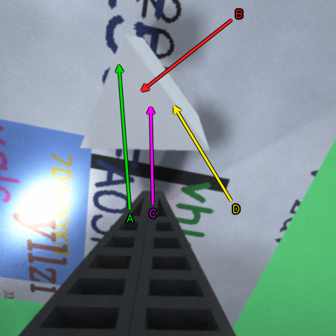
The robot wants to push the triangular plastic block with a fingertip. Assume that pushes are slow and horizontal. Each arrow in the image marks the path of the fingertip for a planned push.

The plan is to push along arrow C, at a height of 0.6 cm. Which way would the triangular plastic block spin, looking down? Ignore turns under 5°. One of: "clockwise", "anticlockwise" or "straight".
straight
